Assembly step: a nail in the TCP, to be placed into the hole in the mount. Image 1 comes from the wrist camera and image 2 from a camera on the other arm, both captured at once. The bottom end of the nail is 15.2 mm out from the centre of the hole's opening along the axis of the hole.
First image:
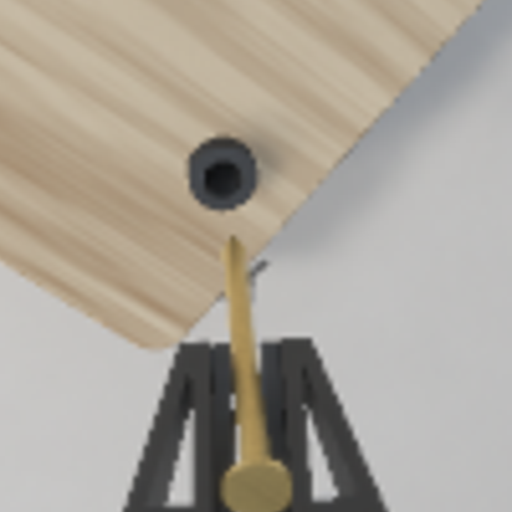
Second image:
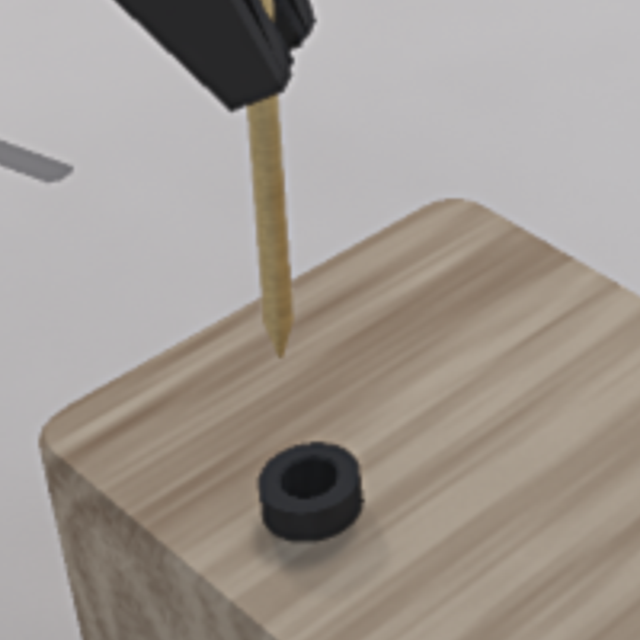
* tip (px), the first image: (232, 236)
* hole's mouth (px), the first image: (223, 179)
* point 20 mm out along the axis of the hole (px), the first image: (236, 245)
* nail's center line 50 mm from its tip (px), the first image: (255, 467)
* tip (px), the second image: (281, 356)
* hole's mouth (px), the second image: (309, 476)
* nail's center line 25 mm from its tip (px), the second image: (264, 129)
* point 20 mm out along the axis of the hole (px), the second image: (288, 317)
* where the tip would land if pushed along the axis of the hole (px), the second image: (296, 476)
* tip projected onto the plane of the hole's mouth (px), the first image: (223, 187)
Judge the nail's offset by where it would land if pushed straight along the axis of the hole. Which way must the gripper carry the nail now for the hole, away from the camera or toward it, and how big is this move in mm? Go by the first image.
Toward the camera, 1.2 mm.
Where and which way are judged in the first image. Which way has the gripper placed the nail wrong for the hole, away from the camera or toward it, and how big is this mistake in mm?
Away from the camera, 1.2 mm.
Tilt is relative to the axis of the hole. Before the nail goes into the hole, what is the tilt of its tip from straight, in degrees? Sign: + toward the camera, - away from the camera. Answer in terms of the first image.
-2°
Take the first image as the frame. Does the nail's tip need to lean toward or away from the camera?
It needs to lean toward the camera.
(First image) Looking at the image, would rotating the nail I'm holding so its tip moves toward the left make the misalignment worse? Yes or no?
No
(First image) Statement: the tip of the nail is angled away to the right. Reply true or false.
true
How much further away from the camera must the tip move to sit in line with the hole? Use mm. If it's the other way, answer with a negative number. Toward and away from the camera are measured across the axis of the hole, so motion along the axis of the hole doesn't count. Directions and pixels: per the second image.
-0.4
